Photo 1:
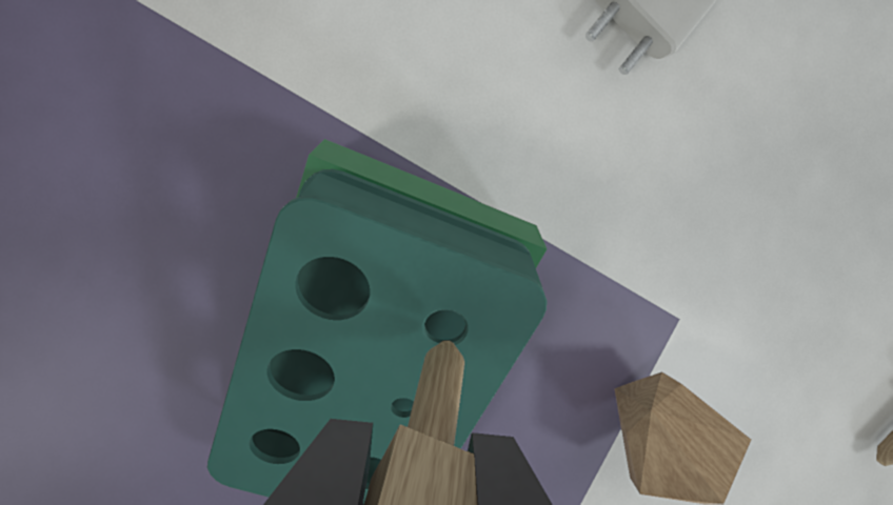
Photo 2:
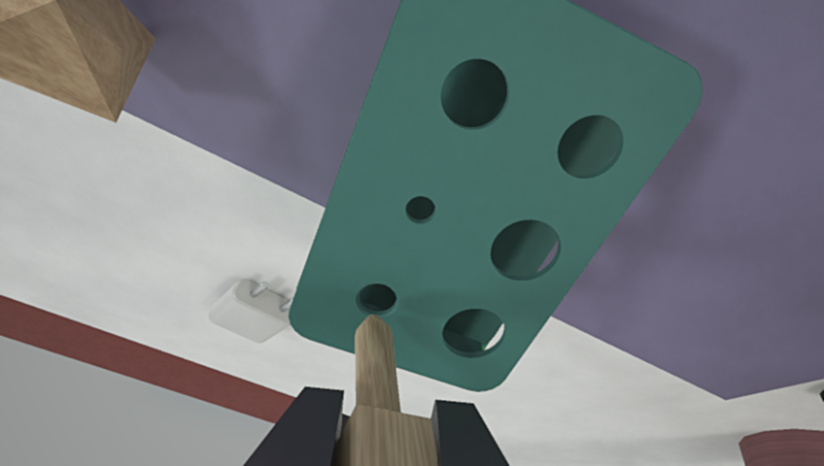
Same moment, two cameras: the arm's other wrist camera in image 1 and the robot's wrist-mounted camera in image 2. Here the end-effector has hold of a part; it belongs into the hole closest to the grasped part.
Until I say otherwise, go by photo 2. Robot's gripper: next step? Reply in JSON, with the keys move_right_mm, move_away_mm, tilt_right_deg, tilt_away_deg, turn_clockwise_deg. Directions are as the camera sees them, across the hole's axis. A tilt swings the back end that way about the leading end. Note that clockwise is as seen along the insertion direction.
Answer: {"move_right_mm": 0.5, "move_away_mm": -0.5, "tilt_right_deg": -7, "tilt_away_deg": 0, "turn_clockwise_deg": 0}
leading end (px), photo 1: (447, 347)
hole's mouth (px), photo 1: (444, 328)
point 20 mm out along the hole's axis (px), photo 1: (444, 379)
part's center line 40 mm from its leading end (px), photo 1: (421, 483)
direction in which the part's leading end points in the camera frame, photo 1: [0.12, -0.43, 0.90]
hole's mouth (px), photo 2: (377, 300)
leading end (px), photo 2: (373, 320)
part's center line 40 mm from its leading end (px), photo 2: (380, 451)
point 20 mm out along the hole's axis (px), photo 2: (371, 347)
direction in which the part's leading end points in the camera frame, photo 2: [-0.12, -0.47, 0.88]
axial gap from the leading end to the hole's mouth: 8.6 mm
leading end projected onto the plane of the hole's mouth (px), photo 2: (375, 302)
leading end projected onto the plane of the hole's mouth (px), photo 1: (447, 327)
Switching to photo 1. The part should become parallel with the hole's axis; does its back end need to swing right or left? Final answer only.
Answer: right
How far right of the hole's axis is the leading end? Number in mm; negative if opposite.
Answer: 0.6
